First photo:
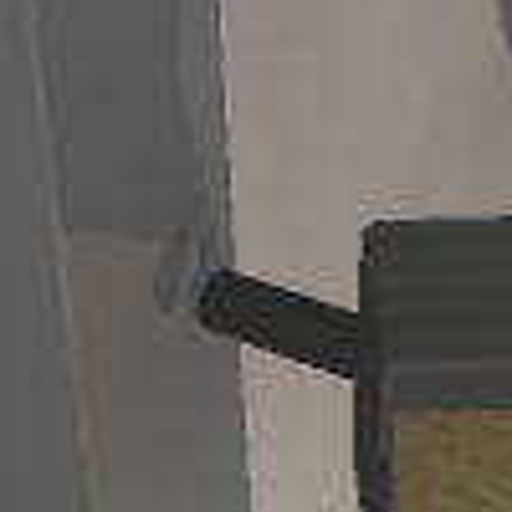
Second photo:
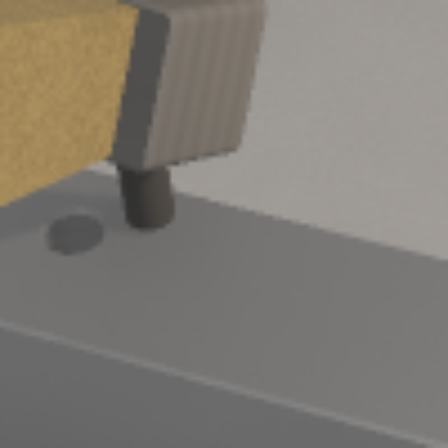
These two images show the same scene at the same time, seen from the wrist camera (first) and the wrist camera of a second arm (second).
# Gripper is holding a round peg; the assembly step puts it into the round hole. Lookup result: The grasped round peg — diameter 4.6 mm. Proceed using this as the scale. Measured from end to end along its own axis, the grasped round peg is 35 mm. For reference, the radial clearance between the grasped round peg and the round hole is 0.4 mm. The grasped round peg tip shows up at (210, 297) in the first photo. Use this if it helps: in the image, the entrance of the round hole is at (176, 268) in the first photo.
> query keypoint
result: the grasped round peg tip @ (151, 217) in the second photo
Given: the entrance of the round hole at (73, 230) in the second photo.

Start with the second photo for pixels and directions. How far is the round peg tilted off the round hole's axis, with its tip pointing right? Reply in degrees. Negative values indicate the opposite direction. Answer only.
0.1

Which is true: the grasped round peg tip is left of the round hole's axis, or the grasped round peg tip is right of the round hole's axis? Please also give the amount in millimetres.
Right, 7.2 mm

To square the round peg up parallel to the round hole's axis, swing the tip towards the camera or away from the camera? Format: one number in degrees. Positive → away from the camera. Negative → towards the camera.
-0.2
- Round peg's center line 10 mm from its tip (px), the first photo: (335, 340)
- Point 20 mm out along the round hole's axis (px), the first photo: (441, 358)
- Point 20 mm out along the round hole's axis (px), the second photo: (42, 63)
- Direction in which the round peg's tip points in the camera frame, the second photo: [0.06, 0.78, 0.63]
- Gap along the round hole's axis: 0.2 mm
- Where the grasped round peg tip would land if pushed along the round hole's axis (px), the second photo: (151, 218)
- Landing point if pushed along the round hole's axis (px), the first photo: (208, 296)

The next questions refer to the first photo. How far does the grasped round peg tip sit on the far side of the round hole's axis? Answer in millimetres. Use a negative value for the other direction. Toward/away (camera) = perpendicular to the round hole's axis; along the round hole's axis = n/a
7.1
